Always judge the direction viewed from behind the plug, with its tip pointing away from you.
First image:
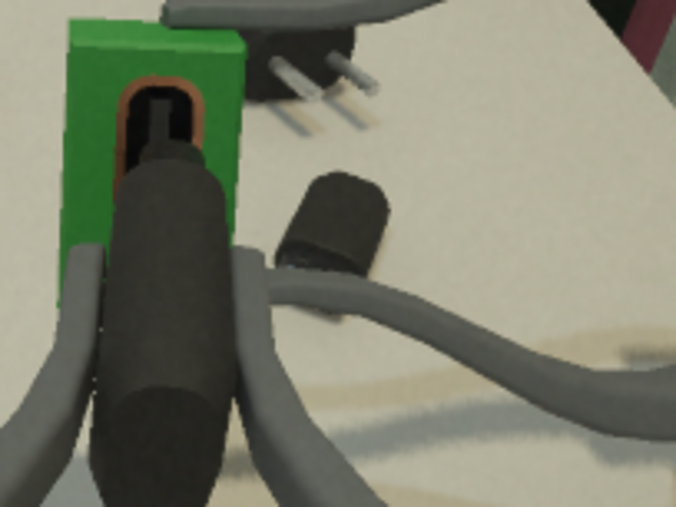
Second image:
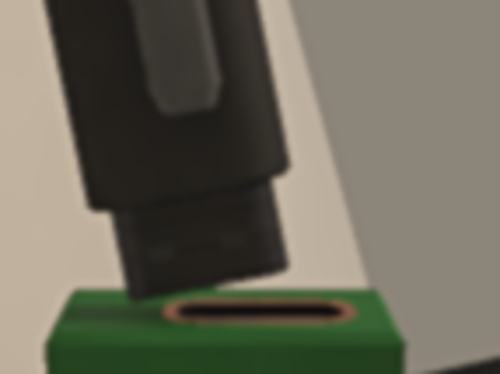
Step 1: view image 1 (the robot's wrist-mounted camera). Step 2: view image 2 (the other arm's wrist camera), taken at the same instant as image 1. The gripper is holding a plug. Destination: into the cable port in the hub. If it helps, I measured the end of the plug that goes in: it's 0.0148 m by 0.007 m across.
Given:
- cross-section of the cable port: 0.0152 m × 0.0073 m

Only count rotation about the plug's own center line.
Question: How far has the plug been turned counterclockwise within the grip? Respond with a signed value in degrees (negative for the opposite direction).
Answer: -6
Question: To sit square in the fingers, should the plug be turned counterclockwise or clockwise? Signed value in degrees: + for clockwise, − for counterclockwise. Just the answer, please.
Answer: -6
